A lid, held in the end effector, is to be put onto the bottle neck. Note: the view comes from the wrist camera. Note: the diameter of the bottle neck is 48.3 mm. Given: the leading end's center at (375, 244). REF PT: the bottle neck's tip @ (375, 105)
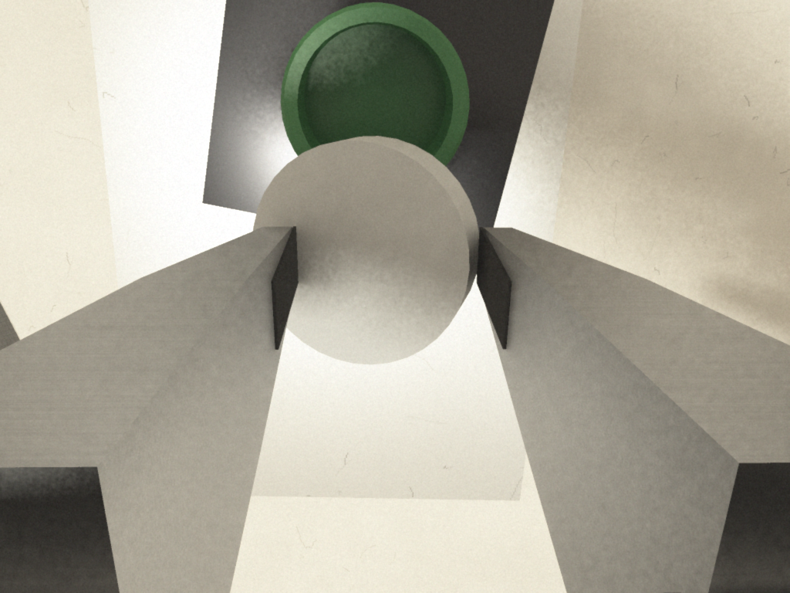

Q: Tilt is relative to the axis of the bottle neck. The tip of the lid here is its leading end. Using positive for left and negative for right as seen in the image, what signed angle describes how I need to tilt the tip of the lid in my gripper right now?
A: 17.6°
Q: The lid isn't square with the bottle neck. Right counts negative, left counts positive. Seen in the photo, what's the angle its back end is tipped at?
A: 17.6°
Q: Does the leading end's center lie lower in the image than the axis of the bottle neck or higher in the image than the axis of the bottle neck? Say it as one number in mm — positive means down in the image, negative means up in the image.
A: 33.4
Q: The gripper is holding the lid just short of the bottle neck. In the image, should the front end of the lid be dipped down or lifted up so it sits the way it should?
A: up
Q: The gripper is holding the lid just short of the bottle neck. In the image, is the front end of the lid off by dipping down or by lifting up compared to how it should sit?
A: down
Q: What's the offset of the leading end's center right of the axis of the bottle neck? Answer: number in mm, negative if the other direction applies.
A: -0.4
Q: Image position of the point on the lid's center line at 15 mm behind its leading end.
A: (356, 257)
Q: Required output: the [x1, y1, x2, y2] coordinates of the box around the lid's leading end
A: [278, 136, 479, 342]
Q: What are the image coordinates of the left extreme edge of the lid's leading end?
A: (278, 238)
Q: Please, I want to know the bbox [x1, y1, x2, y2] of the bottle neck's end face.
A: [284, 7, 465, 195]
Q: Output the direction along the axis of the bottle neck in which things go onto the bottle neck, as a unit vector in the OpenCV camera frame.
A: [-0.03, -0.35, 0.94]
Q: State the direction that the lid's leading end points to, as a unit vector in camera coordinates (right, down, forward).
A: [0.28, -0.29, 0.92]
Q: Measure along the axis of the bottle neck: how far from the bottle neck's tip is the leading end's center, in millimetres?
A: Unclear from nearly end-on: about 6 to 25 mm. A look from the side would settle it.
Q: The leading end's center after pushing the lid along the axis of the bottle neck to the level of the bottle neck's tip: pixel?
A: (375, 233)
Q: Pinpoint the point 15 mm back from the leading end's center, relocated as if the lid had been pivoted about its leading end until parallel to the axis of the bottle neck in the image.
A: (375, 261)
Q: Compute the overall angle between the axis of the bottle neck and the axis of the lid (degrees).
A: 17.9°
